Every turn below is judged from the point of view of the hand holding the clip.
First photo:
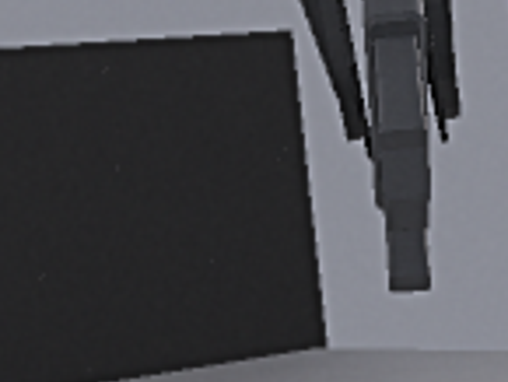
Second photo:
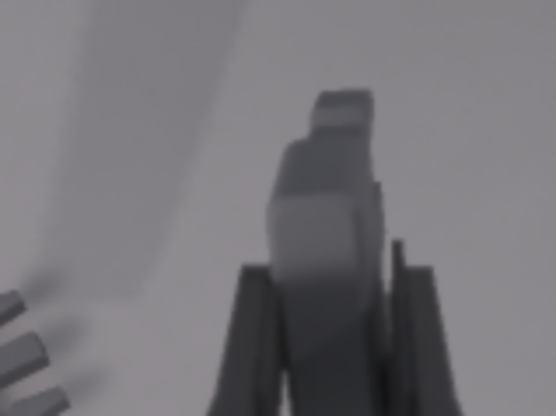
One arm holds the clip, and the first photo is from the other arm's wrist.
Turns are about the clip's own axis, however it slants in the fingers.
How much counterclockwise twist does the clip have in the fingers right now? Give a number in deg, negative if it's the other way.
6
